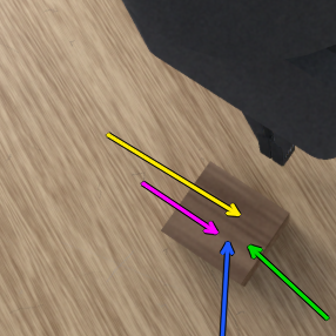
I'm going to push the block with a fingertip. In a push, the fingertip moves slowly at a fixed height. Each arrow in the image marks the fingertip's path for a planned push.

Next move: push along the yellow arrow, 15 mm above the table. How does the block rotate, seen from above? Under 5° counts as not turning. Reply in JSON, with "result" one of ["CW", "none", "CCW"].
{"result": "CW"}
